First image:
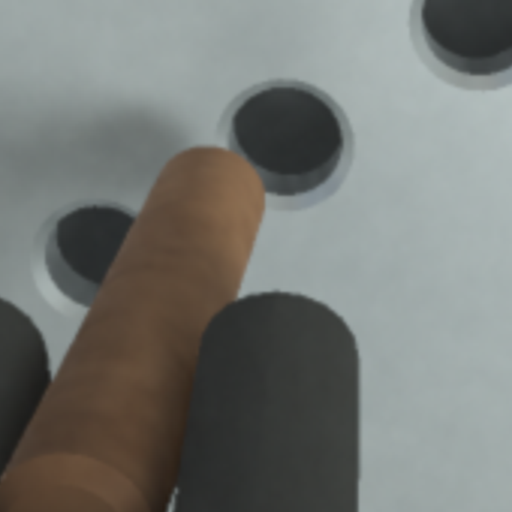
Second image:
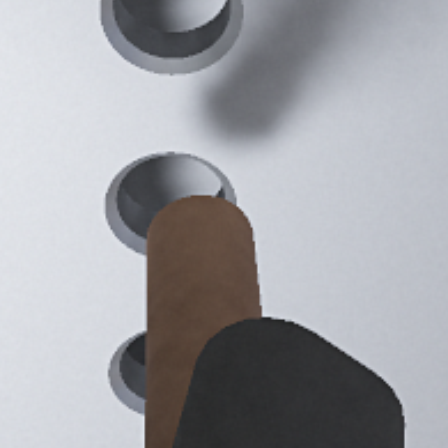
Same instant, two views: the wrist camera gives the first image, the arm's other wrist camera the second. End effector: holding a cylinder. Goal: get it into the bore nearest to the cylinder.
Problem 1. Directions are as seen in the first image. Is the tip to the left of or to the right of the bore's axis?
left

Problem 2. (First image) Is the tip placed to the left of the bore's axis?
yes

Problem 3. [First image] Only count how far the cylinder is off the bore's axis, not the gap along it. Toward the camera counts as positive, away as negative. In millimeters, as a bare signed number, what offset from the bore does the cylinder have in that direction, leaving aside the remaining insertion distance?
-1

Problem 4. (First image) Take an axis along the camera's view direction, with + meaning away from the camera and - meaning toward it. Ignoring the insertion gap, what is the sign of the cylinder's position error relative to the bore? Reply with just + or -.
+

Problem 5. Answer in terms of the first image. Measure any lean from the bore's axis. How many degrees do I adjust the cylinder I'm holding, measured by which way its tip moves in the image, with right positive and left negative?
-3°
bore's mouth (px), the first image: (284, 145)
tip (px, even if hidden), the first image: (211, 193)
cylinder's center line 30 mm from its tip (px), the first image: (106, 446)
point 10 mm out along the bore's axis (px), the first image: (274, 202)
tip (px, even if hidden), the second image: (200, 232)
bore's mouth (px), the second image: (171, 207)
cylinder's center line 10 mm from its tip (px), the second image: (204, 324)
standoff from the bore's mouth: 8 mm
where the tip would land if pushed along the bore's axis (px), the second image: (200, 166)
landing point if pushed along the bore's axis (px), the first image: (224, 149)

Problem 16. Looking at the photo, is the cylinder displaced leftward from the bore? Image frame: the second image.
No
